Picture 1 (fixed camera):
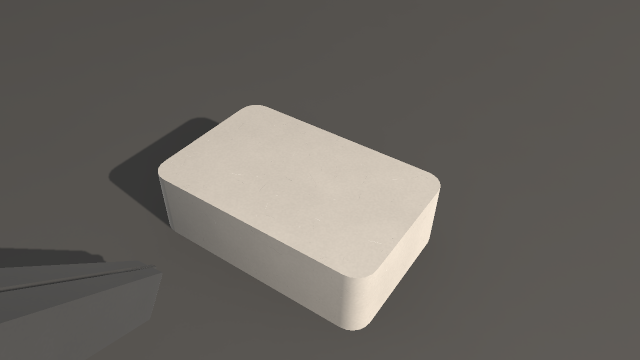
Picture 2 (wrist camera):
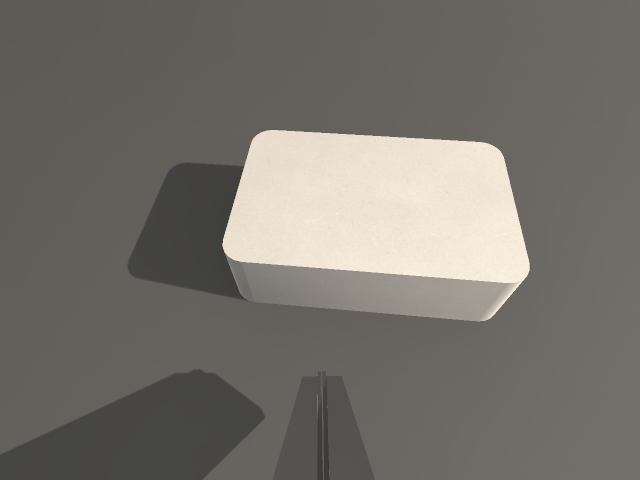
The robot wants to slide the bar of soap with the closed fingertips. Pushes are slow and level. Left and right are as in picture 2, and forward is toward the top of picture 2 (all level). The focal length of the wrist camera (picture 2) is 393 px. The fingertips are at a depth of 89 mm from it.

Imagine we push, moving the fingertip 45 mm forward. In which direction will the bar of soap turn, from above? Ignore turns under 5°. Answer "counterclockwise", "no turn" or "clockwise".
clockwise
